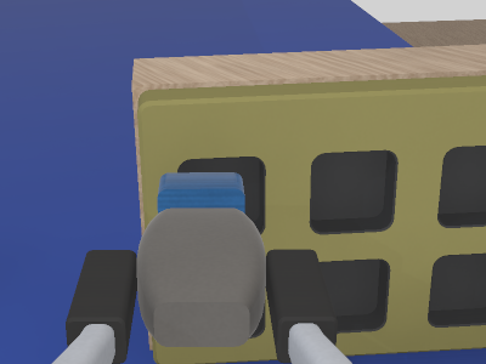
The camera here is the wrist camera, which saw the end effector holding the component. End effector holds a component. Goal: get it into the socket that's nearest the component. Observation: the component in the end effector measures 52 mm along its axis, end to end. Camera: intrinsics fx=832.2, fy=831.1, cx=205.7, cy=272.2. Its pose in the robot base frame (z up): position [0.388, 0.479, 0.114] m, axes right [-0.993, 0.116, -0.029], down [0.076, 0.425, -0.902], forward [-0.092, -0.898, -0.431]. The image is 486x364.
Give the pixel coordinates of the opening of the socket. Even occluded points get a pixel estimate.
(222, 199)

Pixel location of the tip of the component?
(201, 210)

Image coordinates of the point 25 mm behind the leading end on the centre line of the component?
(201, 257)

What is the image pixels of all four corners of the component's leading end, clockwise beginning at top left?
(161, 173), (240, 172), (239, 245), (163, 245)

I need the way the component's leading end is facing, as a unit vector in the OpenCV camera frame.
[-0.01, -0.43, 0.90]

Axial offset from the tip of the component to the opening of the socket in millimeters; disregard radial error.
10.8 mm

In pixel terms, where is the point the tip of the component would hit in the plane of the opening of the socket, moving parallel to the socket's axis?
(198, 193)

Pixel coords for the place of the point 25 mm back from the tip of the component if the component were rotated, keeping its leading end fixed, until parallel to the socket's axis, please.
(208, 256)

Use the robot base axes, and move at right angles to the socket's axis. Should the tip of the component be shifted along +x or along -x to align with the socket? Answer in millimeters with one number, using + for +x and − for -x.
-5.4

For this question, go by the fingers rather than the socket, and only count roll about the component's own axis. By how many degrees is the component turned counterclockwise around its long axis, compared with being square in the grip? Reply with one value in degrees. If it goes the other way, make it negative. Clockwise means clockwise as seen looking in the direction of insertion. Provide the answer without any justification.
0.2

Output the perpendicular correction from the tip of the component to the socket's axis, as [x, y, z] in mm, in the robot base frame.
[-5.4, 0.3, -1.9]

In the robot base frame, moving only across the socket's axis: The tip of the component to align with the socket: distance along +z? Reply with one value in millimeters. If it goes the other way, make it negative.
-1.9

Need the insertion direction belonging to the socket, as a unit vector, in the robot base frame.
[-0.05, -1.00, 0.00]

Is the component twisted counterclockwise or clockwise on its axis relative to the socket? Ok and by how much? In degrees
1.4° clockwise

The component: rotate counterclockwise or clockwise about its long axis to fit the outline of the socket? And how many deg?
1.4° counterclockwise

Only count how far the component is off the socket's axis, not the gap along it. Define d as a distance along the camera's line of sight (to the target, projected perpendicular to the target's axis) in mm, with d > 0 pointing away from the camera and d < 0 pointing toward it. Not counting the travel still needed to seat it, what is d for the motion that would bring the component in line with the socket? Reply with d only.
2.6

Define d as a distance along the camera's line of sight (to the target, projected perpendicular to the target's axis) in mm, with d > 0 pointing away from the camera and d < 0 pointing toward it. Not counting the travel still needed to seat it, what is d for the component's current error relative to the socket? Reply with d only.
-2.6

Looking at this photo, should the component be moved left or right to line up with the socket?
It should be moved right.

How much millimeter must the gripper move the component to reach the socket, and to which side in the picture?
5.1 mm to the right
